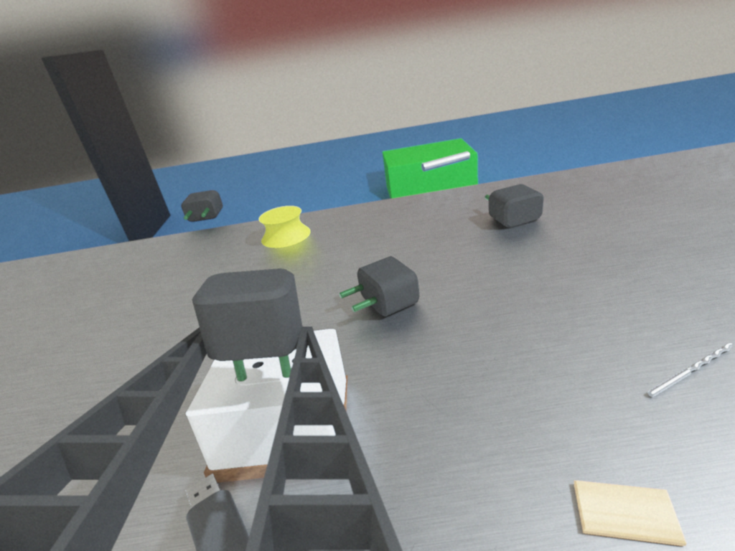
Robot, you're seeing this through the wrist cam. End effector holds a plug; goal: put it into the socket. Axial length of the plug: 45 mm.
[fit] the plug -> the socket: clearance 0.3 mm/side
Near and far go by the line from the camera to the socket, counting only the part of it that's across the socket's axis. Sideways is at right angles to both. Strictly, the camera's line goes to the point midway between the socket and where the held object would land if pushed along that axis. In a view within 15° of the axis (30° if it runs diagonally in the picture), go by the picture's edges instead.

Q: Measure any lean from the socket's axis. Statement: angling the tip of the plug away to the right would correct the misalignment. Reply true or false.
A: true
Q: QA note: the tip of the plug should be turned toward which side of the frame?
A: Right
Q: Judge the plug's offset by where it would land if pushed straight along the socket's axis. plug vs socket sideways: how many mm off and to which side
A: 7.1 mm, left
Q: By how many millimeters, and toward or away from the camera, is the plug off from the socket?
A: 19.7 mm toward the camera.
